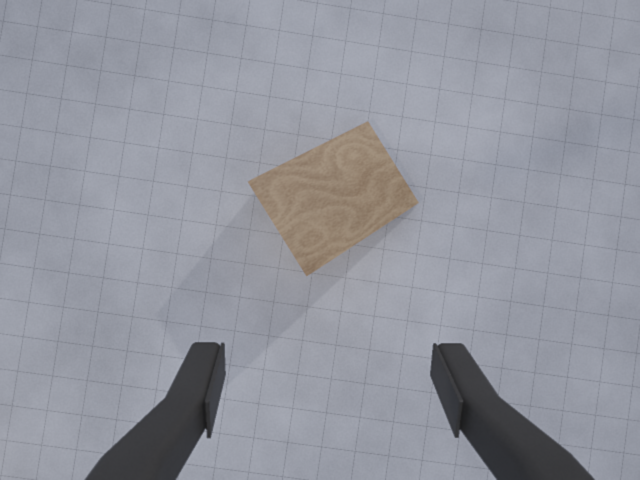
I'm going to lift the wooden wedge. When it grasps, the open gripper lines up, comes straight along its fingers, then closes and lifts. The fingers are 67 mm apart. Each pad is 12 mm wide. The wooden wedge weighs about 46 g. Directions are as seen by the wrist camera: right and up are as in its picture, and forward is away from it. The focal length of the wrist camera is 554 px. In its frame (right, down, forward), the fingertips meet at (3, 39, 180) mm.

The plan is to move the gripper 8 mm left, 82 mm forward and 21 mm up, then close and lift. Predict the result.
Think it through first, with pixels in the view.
Open fingertips: (238, 276) and (380, 277)
Their height above the table: 29 mm
Way in: clear.
The fingers overlap it by 9 mm from their tips.
They meet a corner or a slope.
That's too steep for friction to hold.
Answer: It slips out as the fingers close.
